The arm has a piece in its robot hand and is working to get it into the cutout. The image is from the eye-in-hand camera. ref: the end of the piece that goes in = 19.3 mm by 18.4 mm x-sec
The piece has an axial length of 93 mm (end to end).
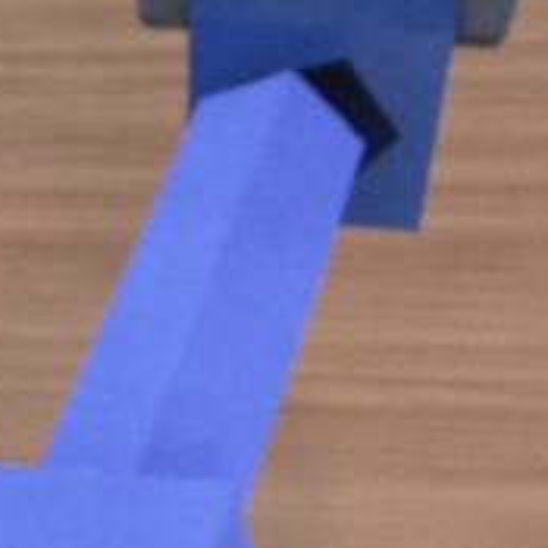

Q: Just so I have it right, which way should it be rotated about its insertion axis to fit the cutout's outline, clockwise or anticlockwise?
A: Clockwise
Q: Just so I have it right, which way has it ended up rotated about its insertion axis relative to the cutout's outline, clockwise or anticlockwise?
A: Anticlockwise
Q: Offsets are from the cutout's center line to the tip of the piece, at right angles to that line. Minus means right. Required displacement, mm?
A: -3.5 mm
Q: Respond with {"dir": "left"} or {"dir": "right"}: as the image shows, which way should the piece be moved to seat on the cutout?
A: {"dir": "right"}
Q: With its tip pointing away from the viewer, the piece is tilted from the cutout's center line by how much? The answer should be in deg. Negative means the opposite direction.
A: 0
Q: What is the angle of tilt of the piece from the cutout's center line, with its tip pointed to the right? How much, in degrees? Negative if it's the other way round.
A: 10
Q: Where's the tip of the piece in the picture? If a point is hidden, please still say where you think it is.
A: (279,138)
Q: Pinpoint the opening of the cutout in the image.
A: (310,130)
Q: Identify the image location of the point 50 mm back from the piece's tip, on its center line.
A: (157,454)
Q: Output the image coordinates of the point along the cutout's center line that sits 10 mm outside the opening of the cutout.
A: (305,188)
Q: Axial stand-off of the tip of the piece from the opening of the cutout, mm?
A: 1.5 mm
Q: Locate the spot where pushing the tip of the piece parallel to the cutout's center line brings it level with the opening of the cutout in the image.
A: (280,129)
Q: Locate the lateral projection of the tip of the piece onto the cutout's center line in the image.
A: (309,139)
